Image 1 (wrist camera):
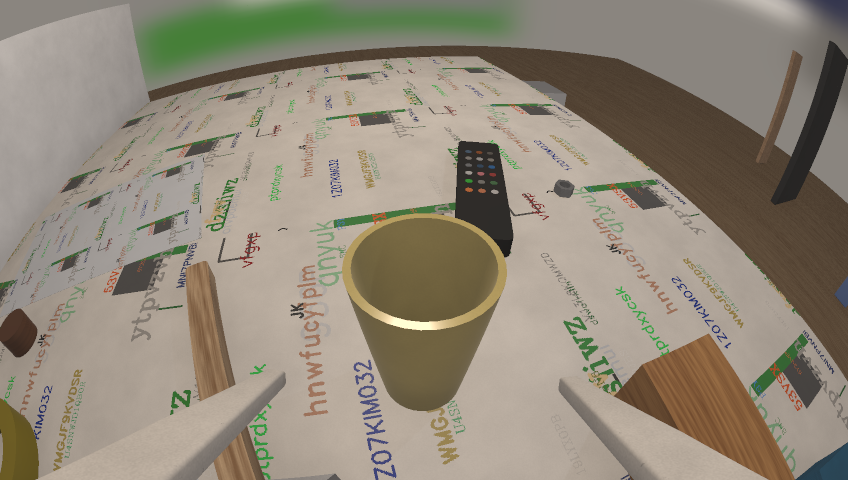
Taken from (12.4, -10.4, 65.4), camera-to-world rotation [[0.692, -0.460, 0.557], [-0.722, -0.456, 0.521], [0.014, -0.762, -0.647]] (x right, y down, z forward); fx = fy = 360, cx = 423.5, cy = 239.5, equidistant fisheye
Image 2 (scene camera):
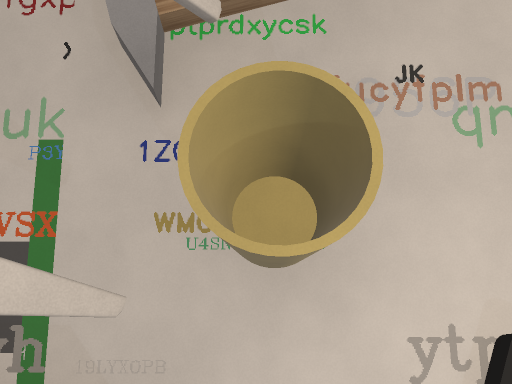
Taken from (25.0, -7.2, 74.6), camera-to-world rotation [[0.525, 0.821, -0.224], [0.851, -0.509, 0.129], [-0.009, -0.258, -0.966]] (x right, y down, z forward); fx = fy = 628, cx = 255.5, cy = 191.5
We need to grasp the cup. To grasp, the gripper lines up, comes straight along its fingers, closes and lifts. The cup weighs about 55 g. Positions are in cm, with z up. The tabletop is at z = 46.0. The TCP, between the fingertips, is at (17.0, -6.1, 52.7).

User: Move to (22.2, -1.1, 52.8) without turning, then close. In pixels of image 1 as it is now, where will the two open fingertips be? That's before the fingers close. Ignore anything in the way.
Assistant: (318, 254) and (527, 258)

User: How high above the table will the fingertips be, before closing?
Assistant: 6.8 cm

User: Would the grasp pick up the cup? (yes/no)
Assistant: yes

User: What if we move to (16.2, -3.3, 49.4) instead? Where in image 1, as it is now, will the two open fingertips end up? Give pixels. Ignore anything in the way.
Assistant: (264, 379) and (483, 392)

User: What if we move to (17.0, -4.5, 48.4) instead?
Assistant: (293, 395) and (507, 404)
